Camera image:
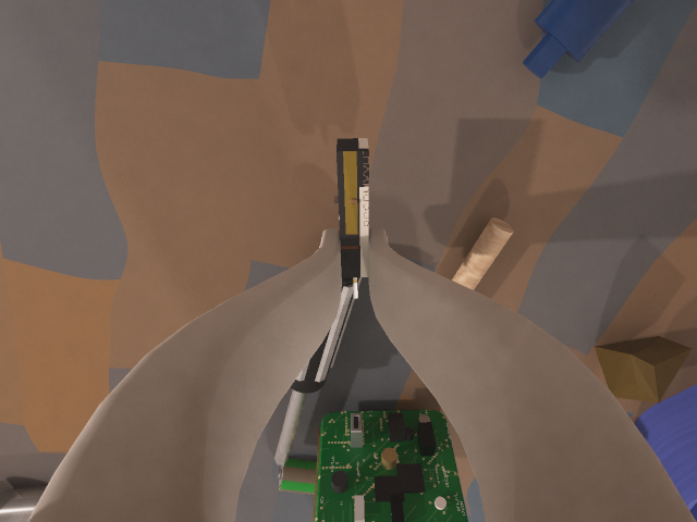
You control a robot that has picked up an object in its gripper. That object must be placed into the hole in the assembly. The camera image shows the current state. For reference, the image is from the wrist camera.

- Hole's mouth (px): (356, 421)
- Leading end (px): (355, 294)
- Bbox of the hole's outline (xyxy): [354, 415, 358, 428]
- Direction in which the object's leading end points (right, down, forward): [0.01, 0.83, 0.55]
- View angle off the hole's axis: 35 degrees
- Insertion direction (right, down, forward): [0.00, 0.84, 0.55]
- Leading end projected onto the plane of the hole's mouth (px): (356, 430)

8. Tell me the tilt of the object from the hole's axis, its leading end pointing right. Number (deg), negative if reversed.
1

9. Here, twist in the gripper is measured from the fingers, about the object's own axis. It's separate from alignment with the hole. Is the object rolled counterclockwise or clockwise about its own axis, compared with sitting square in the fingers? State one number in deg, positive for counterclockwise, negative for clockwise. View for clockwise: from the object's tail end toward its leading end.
0

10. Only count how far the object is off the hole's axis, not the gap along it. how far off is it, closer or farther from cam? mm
closer, 3.6 mm

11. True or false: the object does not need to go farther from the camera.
False

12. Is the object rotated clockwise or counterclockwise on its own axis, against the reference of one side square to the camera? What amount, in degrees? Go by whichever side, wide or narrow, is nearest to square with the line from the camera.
0 degrees
